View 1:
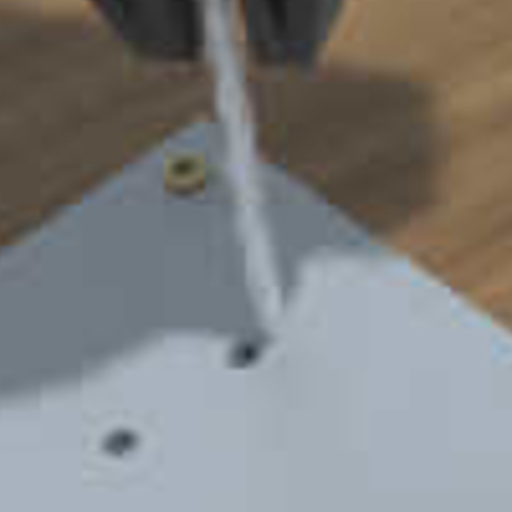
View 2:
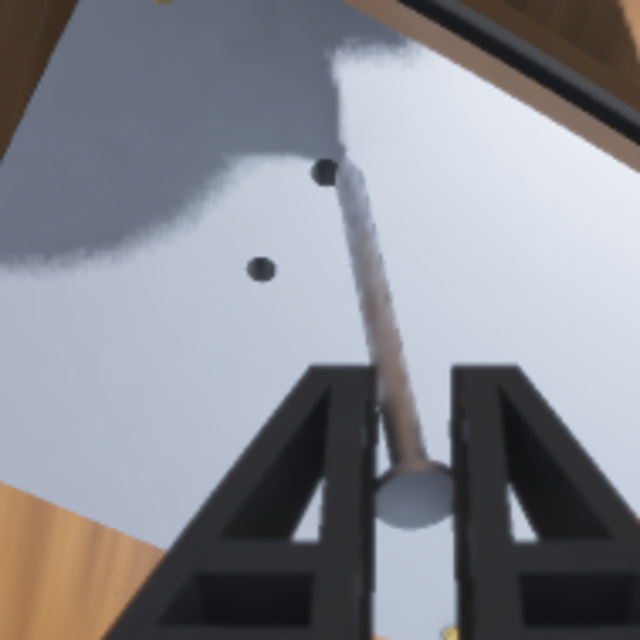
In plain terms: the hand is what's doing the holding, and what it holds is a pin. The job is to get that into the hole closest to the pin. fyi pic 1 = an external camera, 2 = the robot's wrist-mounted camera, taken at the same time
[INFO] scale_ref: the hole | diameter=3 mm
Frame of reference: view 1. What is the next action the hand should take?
Swing the pin's rear end 5 deg left and 8 deg away from the camera, pivoting on its leading end. Shift the pin 2.4 mm left and 0.7 mm towards the camera. Then slide it straight in.
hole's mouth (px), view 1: (244, 355)
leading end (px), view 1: (271, 338)
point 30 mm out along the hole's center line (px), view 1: (149, 61)
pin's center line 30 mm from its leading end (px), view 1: (225, 67)
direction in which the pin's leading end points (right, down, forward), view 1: [0.16, 0.55, 0.82]
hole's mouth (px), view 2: (326, 173)
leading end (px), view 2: (344, 155)
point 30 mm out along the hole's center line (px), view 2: (304, 384)
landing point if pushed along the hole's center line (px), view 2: (344, 154)
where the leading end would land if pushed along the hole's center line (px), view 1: (271, 340)
